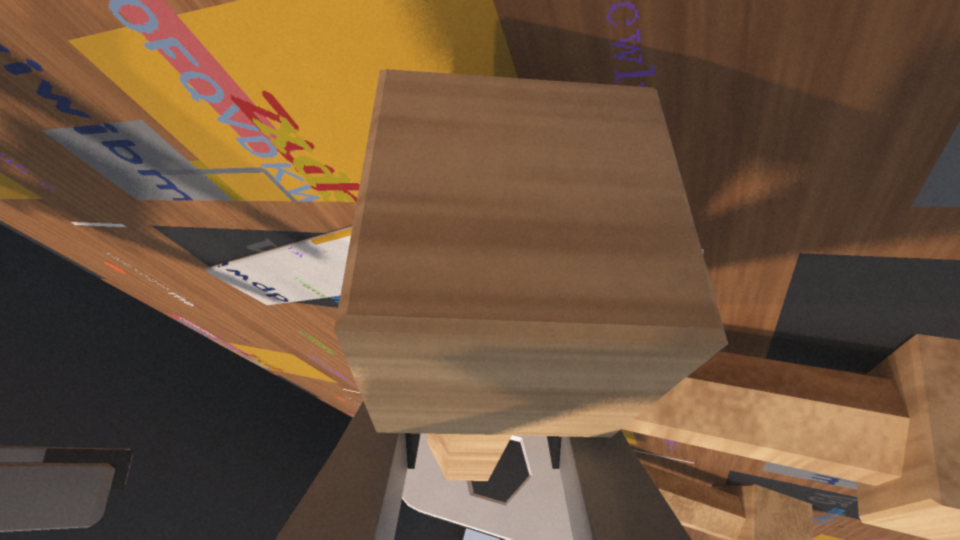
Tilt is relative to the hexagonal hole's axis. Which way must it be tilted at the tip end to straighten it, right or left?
right

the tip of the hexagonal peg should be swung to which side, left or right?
right

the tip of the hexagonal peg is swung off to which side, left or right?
left

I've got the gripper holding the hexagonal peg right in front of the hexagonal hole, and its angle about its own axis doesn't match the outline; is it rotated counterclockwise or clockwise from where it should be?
It's rotated 16° counterclockwise from where it should be.

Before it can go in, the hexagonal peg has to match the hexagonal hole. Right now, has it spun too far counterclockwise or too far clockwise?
counterclockwise

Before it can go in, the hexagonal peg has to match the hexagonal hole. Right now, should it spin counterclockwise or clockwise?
clockwise

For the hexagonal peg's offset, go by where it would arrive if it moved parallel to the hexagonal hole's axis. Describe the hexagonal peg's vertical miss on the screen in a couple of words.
Too far down

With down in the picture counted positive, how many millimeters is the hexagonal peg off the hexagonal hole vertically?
1 mm

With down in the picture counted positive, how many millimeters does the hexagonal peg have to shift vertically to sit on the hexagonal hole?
-1 mm
